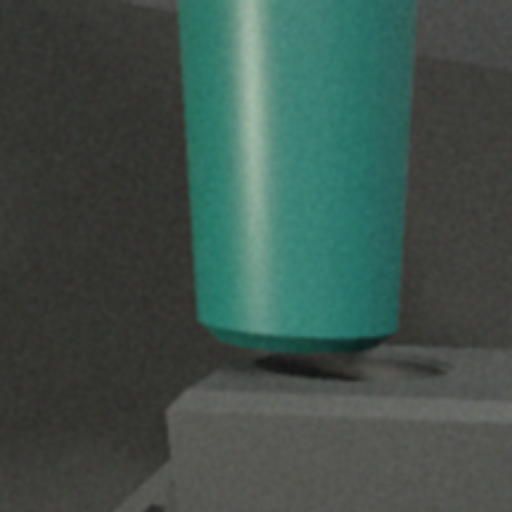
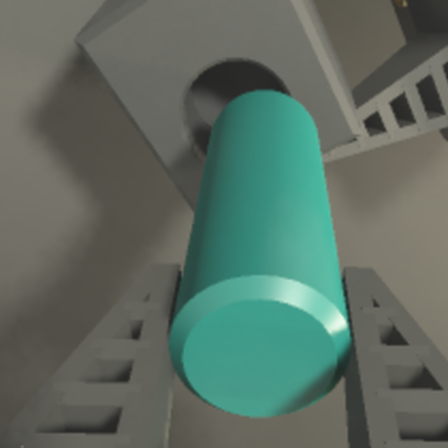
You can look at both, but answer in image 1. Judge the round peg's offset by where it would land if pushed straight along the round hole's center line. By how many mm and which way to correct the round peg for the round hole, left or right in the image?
7 mm right
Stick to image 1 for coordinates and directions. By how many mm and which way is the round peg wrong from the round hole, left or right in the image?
7 mm left
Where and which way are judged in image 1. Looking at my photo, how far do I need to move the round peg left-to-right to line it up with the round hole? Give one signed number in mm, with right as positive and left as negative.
+7 mm
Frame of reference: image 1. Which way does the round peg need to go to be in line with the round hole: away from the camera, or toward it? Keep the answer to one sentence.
It needs to go away from the camera.
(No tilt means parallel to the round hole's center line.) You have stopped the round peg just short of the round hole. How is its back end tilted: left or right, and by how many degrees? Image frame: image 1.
Right, 2°
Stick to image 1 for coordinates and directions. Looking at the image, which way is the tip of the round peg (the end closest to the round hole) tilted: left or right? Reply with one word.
left
